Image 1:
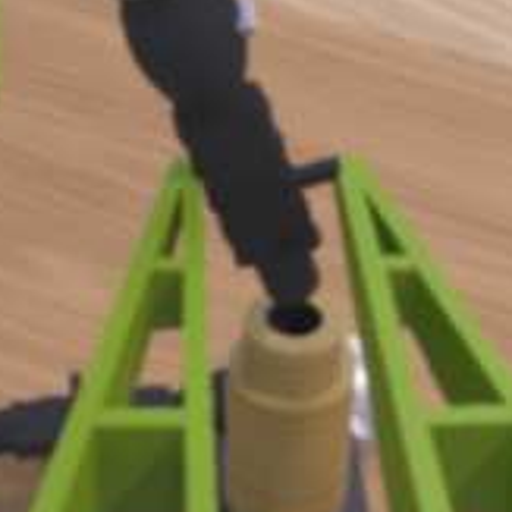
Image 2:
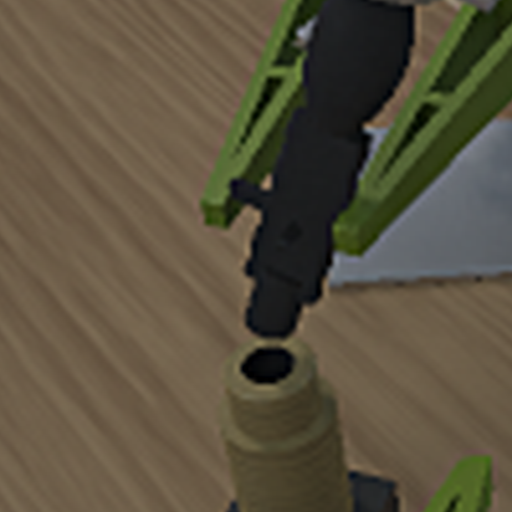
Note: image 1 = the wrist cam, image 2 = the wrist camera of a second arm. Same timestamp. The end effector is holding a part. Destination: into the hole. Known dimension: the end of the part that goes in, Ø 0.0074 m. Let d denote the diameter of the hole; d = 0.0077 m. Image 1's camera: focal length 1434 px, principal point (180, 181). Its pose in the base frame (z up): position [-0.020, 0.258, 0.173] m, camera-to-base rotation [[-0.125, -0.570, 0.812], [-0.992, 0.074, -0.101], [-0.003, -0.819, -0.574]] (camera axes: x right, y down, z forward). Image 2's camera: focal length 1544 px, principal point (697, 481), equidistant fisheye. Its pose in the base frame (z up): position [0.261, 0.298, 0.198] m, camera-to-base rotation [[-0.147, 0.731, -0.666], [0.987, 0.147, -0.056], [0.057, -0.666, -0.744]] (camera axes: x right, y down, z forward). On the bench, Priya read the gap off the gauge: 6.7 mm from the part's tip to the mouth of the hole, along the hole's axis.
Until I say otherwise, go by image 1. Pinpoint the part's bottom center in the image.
(293, 284)
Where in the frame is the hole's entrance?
(294, 317)
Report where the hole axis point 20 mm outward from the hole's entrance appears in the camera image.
(301, 193)
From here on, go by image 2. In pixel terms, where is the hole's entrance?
(268, 365)
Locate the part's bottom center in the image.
(269, 323)
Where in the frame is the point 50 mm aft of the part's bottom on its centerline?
(372, 10)
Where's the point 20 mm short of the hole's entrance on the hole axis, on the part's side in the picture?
(247, 254)
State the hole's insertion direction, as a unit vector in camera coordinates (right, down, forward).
[-0.06, 0.67, 0.74]
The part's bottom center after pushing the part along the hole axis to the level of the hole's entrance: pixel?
(276, 359)
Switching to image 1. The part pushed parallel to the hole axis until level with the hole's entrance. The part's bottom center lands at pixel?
(290, 324)
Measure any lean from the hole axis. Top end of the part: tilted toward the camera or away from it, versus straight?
Toward
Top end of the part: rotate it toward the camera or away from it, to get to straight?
Away
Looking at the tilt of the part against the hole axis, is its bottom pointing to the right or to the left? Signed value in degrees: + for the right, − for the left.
17
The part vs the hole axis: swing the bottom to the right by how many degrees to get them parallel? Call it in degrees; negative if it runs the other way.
-17
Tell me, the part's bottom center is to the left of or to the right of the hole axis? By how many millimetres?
left, 0.4 mm
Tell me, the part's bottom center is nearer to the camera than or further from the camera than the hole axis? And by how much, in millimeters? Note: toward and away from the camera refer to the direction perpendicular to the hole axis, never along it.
nearer, 1.4 mm
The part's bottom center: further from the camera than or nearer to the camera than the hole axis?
nearer
